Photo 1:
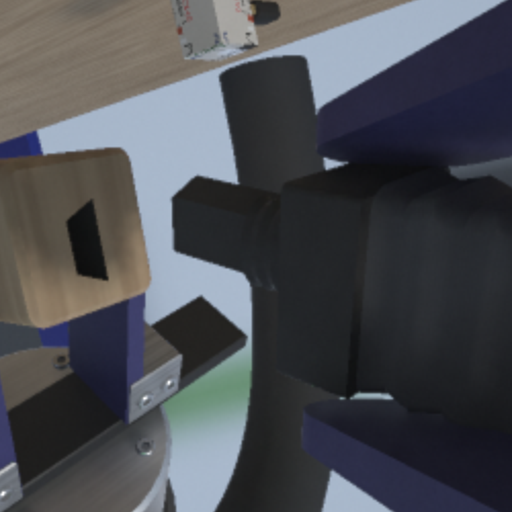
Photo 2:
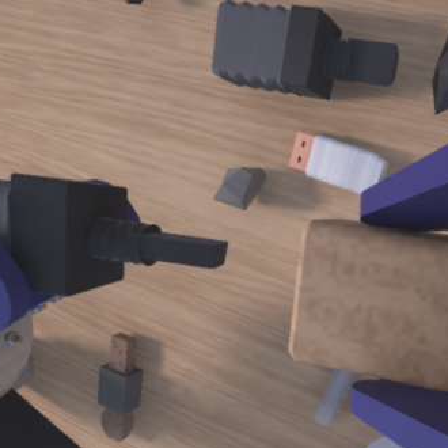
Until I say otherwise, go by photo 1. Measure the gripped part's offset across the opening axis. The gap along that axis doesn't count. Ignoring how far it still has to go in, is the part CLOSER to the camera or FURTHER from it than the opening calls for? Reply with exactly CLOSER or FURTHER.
FURTHER
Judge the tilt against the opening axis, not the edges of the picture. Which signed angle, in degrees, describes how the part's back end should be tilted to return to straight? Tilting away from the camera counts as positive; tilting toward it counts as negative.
-3.1°
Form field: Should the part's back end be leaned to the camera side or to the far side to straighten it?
The back end should be leaned 3.1° to the camera side.
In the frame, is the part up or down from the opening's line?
It's up from the line in the frame.
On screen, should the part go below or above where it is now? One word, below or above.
below
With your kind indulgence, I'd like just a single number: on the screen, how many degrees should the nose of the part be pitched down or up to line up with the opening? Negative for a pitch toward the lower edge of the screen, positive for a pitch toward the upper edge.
-11.5°
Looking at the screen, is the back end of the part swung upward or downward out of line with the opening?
downward
